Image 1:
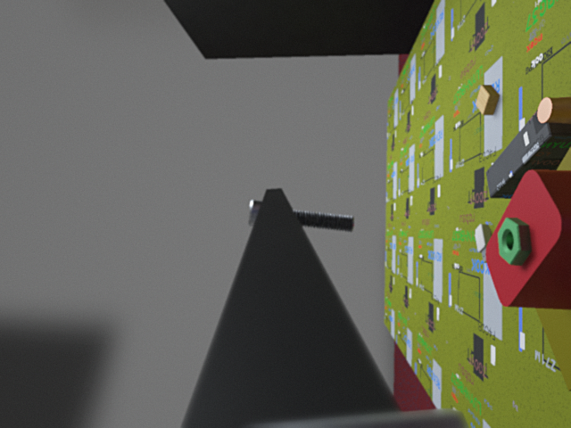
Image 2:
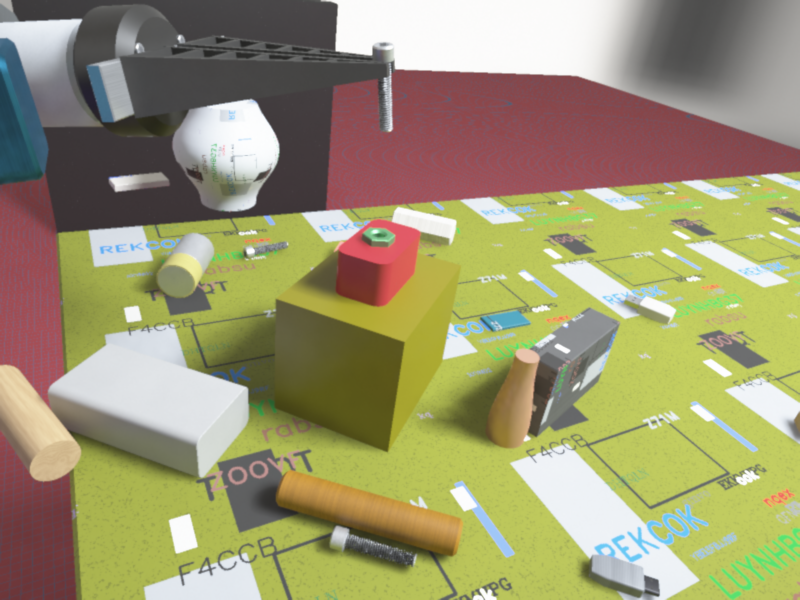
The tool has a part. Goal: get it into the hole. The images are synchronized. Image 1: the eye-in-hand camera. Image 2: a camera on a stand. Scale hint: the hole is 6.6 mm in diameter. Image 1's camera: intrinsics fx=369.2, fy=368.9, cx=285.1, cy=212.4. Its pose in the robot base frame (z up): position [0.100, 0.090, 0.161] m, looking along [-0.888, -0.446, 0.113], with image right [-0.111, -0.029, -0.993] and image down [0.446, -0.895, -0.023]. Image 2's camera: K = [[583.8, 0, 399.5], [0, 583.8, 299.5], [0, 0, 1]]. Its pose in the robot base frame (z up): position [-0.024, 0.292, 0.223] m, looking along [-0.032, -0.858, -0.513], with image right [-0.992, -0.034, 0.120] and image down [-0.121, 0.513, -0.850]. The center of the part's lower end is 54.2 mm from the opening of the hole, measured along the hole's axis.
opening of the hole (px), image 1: [507, 240]
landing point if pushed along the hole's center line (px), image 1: [514, 228]
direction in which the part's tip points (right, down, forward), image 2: [0.02, 0.76, 0.65]
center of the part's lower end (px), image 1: [352, 224]
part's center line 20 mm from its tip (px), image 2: [384, 84]
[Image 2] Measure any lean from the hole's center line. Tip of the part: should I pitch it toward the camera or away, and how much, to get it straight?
Toward, 9°
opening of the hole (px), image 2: [378, 233]
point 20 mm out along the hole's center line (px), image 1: [448, 239]
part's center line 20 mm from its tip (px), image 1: [296, 218]
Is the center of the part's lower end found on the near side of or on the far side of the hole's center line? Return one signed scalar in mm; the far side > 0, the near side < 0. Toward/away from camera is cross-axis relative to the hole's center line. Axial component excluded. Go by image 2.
-6.0
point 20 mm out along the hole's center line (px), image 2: [383, 196]
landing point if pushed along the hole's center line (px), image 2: [374, 238]
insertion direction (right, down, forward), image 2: [-0.12, 0.85, 0.51]
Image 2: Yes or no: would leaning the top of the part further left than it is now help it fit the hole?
no
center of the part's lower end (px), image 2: [385, 129]
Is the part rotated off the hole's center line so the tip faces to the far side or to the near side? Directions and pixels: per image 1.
far side
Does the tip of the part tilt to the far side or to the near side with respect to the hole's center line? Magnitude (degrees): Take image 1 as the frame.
11° to the far side
